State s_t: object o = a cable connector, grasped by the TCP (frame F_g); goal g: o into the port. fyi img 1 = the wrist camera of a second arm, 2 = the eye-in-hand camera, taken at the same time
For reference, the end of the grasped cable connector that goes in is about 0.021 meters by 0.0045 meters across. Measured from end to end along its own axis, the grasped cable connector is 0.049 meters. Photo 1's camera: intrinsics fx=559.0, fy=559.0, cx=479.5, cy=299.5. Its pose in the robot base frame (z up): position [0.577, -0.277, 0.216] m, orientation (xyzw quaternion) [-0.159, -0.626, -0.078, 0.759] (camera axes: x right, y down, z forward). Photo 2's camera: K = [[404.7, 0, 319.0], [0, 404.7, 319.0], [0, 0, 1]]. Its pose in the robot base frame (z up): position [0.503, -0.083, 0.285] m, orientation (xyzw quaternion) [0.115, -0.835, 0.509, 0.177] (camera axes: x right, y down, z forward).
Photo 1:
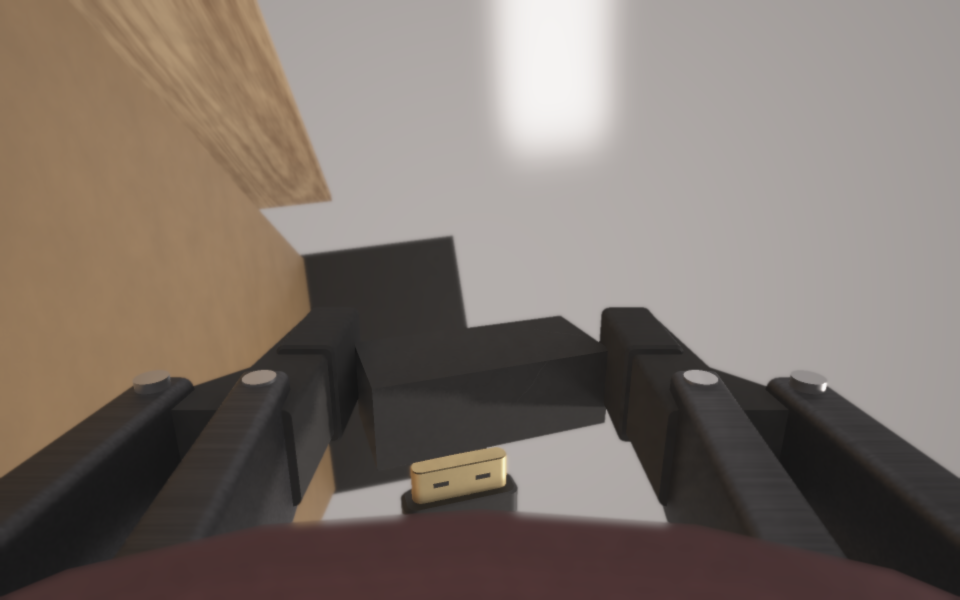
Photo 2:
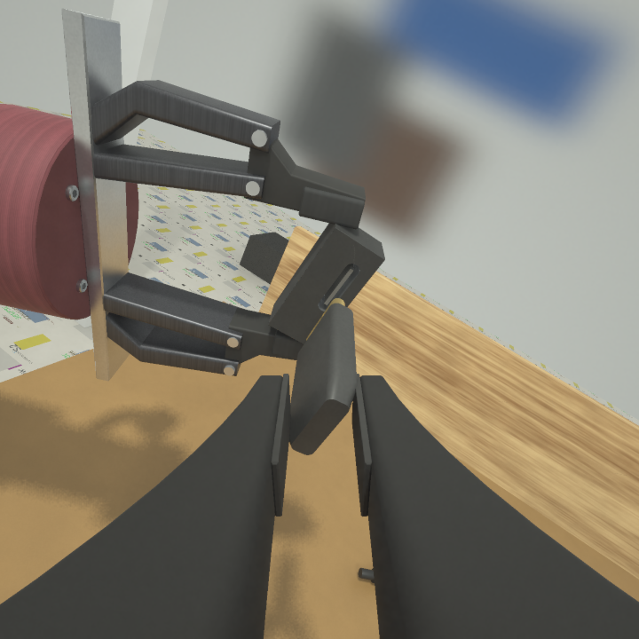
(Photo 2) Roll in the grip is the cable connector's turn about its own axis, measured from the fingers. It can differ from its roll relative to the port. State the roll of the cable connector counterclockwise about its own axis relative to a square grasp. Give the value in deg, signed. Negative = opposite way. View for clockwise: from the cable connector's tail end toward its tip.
-30.0
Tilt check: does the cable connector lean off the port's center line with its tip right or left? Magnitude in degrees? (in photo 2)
left, 0.3 deg
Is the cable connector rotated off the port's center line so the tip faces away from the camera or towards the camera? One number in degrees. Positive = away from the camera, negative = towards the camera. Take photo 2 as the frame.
0.5
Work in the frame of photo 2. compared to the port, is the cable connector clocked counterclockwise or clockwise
counterclockwise
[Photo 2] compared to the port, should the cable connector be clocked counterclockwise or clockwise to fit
clockwise
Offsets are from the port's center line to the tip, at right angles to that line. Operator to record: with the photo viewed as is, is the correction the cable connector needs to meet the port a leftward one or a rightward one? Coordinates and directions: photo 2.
Rightward
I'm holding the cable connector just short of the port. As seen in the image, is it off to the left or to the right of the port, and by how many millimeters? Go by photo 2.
To the left, 4 mm
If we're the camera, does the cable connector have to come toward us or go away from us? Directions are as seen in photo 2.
toward us
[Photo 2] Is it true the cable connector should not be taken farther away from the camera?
Yes
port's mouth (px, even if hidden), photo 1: (496, 407)
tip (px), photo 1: (459, 459)
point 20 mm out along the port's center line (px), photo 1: (495, 486)
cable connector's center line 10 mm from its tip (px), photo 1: (460, 498)
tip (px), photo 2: (325, 322)
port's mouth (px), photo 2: (338, 288)
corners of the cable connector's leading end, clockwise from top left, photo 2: (335, 295), (346, 302), (315, 346), (304, 340)
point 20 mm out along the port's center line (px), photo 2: (337, 317)
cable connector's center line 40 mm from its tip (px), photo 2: (320, 403)
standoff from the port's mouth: 11 mm
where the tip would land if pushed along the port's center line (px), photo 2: (326, 305)
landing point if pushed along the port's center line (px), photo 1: (458, 413)
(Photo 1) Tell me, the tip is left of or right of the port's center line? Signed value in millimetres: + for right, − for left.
-8
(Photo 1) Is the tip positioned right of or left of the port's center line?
left
